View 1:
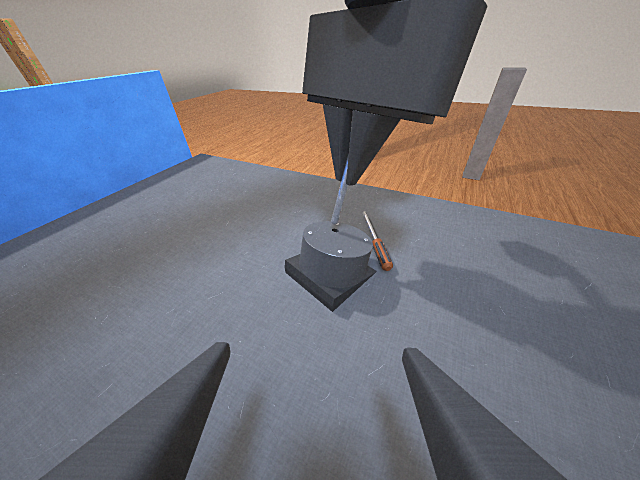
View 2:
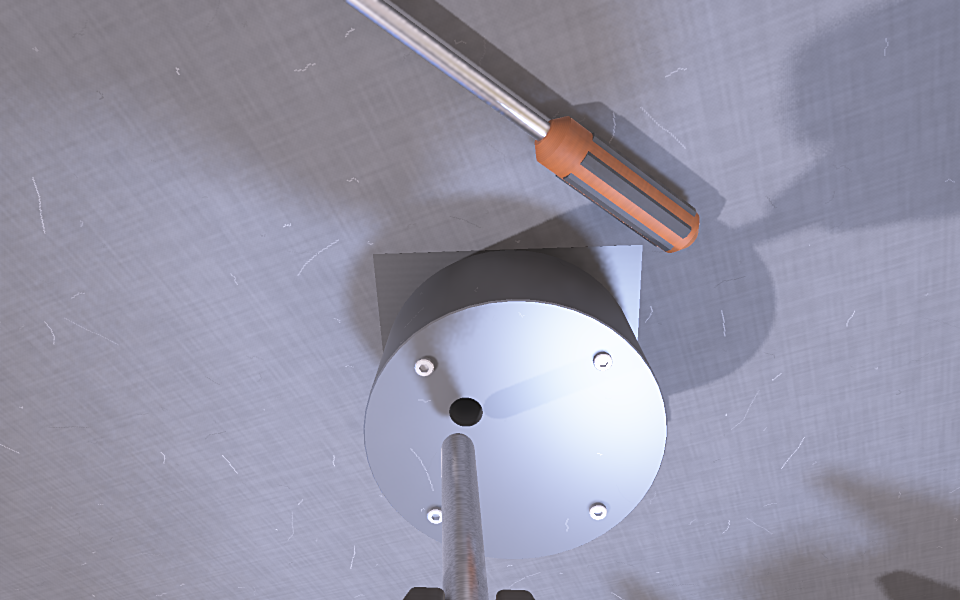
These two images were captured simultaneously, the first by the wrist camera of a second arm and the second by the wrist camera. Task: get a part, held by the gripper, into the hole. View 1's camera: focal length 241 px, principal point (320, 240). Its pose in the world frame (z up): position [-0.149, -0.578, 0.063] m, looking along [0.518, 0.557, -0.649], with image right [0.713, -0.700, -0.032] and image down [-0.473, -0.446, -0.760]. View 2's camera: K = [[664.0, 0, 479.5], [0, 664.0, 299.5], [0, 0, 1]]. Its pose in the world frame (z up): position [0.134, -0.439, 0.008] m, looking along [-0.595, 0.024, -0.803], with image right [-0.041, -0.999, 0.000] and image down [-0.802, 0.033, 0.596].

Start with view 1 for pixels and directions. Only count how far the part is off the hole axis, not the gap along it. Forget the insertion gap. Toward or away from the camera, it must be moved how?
Away from the camera

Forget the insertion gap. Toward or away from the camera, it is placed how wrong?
Too much toward the camera

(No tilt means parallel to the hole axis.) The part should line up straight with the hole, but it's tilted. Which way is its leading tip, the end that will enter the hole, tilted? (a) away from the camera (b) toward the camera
a

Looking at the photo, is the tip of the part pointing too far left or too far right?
It's pointing too far left.

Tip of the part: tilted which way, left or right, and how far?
3° to the left
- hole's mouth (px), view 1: (335, 230)
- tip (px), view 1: (333, 223)
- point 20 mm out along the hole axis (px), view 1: (338, 214)
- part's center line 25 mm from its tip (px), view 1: (339, 203)
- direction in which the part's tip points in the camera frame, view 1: [-0.20, 0.82, 0.53]
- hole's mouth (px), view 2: (465, 412)
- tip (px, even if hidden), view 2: (457, 440)
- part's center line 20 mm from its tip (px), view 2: (460, 493)
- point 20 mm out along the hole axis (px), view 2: (463, 459)
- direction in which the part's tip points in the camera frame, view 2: [-0.06, -0.37, 0.93]
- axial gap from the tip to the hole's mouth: 8.3 mm
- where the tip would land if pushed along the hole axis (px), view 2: (458, 422)
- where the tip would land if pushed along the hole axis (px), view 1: (332, 230)

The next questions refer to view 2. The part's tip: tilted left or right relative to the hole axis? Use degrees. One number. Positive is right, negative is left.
-4

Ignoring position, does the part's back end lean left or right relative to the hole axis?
right
